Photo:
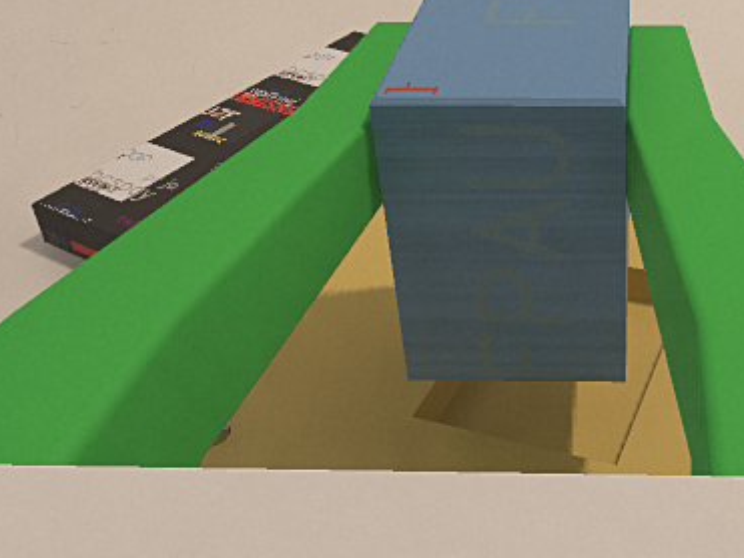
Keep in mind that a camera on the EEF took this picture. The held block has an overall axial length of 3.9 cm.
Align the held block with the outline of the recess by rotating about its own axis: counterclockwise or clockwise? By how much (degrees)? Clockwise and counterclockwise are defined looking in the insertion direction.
17 degrees clockwise
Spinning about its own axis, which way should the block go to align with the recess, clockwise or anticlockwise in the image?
It should go clockwise.
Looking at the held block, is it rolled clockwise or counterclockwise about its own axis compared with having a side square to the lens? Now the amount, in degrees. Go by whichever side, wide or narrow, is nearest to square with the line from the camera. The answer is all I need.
8 degrees clockwise
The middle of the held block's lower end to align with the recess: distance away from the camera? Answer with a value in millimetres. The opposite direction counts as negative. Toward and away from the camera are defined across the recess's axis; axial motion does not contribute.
2.5
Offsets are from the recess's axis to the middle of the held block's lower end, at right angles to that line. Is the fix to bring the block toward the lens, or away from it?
Away from the lens, 2.5 mm.
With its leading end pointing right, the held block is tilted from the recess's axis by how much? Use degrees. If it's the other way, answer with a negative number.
-1
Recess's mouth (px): (563, 341)
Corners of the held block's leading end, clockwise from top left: (461, 213), (625, 214), (620, 381), (414, 380)
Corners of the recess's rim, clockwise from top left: (523, 248), (691, 277), (616, 465), (412, 416)
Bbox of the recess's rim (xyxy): [412, 248, 691, 465]
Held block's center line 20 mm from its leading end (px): (524, 162)
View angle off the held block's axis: 50 degrees
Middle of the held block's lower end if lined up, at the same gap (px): (558, 273)
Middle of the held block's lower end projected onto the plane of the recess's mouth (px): (538, 356)
